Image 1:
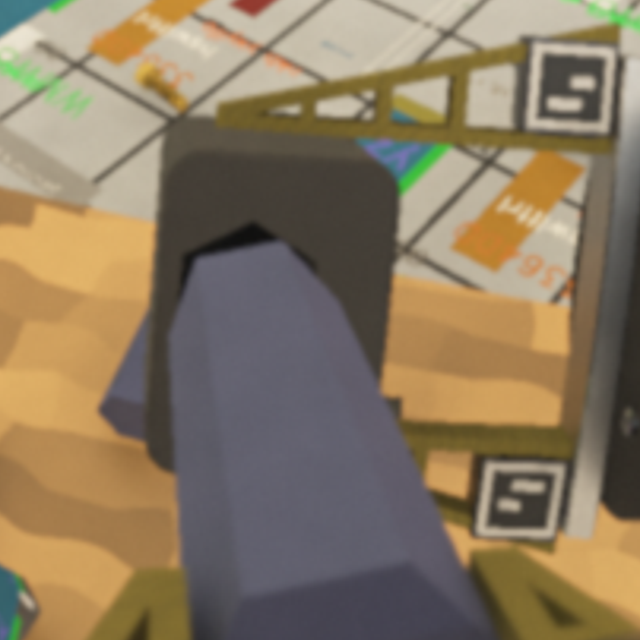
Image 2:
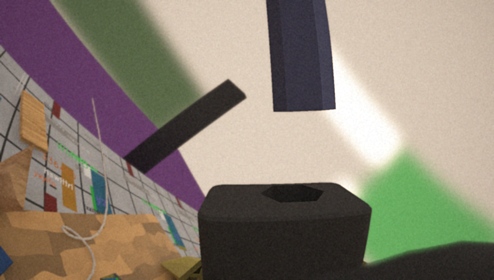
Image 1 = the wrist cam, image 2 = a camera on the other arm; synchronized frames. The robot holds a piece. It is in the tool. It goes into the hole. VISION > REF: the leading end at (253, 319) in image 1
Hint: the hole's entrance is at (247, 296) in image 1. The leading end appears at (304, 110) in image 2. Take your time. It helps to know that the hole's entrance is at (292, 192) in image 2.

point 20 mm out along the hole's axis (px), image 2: (294, 138)
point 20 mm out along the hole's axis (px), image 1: (257, 330)
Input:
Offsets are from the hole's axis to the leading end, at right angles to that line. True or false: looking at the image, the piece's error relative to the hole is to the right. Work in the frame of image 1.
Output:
False
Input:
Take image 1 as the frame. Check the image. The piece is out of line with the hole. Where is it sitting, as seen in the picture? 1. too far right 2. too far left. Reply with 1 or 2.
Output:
2
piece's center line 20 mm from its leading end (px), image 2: (301, 56)
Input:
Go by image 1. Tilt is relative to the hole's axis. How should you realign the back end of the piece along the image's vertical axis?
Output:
Tilt it up
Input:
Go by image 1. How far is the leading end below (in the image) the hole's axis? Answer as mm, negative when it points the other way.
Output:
-4
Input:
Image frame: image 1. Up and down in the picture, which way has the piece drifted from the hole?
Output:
Up
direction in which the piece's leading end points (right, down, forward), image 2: [0.05, 1.00, 0.08]
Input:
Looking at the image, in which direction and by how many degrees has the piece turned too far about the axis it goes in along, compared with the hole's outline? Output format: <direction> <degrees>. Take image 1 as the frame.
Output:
clockwise 13.9
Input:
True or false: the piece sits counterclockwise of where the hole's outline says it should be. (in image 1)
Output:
False.
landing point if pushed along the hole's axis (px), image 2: (303, 190)
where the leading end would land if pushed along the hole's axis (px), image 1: (238, 269)
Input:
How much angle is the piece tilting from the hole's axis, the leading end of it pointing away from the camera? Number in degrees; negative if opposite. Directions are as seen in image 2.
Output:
0.7
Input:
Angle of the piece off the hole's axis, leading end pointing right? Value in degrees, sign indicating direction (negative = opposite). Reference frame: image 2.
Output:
2.5
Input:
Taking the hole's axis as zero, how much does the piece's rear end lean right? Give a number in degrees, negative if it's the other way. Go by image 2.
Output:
-2.5
